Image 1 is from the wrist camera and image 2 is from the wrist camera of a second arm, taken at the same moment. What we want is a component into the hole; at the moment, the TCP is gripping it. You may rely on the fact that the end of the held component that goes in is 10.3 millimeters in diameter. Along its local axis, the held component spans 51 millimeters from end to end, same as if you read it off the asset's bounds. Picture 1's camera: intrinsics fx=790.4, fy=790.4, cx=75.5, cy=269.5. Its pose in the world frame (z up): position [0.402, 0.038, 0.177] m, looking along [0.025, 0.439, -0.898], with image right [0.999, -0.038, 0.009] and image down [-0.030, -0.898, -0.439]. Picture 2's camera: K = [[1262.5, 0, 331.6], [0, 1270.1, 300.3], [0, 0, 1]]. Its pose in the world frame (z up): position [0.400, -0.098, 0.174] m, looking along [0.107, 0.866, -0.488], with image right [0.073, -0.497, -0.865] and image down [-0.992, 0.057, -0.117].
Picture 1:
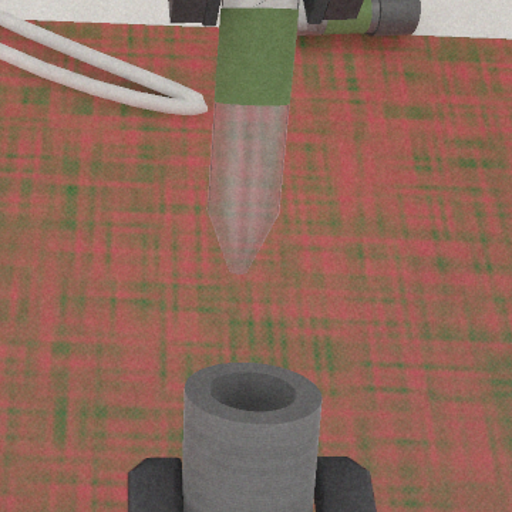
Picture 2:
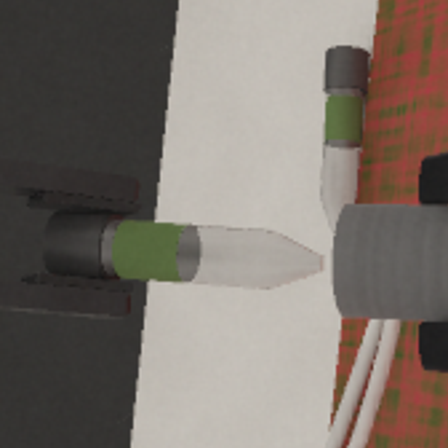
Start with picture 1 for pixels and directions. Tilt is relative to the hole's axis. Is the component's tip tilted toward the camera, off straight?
Yes.
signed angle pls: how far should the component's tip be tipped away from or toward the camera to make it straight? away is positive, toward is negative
+2°
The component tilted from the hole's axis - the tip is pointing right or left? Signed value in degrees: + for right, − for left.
-2
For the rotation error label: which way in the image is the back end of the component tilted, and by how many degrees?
Right, 2°
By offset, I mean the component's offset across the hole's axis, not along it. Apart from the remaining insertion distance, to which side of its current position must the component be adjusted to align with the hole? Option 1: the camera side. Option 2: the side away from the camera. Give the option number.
1
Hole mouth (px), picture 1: (252, 390)
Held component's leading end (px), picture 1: (237, 271)
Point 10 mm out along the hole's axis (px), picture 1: (255, 319)
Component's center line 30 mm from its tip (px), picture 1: (254, 64)
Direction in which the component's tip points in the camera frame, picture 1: [-0.02, 0.96, 0.29]
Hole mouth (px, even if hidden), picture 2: (347, 260)
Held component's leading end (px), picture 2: (322, 263)
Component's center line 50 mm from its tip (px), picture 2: (63, 244)
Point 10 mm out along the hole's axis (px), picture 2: (285, 258)
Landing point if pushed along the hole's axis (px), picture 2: (378, 265)
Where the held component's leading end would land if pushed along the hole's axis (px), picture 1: (235, 332)
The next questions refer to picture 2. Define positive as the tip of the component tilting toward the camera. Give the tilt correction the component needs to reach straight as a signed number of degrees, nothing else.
-2
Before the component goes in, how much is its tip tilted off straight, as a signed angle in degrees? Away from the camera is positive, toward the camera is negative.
-2°
